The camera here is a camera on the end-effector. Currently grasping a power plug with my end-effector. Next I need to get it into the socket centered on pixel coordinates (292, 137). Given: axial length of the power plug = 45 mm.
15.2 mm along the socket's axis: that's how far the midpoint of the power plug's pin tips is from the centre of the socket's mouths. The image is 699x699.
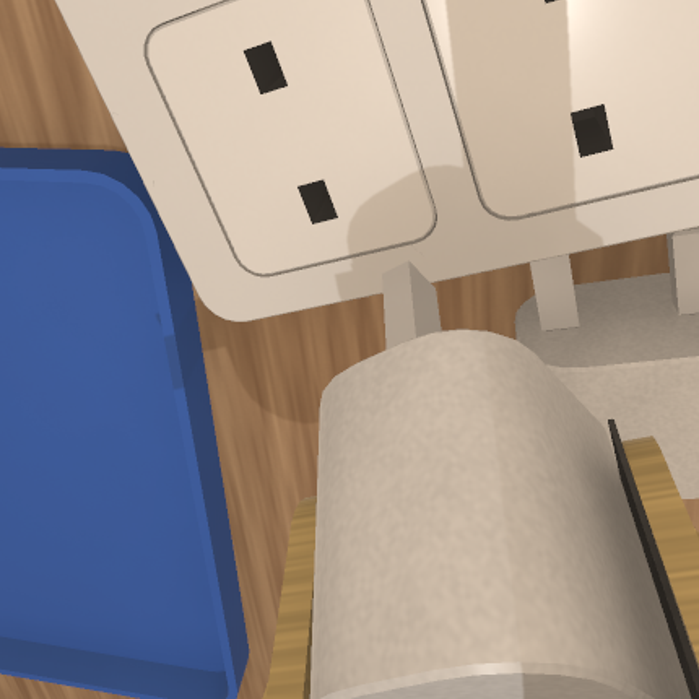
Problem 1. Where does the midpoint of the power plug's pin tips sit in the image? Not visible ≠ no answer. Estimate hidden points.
(453, 321)
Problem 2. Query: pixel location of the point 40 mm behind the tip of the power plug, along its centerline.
(506, 666)
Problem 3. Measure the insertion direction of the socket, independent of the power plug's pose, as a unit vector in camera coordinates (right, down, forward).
[0.17, -0.42, 0.89]
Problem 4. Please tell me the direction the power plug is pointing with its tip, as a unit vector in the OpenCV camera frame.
[0.00, -0.66, 0.75]
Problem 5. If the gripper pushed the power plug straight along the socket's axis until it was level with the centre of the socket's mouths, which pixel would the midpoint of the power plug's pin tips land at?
(455, 267)
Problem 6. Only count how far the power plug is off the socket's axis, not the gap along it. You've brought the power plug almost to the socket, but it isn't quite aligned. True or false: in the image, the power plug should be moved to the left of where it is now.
True
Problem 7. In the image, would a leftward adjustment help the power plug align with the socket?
Yes
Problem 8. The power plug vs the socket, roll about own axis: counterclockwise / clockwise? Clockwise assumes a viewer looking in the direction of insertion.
counterclockwise
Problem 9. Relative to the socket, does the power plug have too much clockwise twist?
No.
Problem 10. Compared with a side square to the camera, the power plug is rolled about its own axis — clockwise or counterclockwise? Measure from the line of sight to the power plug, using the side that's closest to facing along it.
counterclockwise
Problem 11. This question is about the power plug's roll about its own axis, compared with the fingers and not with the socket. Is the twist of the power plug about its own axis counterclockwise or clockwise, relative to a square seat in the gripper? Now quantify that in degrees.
counterclockwise, 16°
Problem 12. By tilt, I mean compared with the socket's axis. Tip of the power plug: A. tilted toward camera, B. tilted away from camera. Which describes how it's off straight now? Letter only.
A
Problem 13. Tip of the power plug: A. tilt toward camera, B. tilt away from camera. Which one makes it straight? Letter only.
B
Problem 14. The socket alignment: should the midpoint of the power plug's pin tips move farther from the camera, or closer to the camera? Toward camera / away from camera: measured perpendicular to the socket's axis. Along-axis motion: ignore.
closer
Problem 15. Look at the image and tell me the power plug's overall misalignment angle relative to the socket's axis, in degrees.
19°
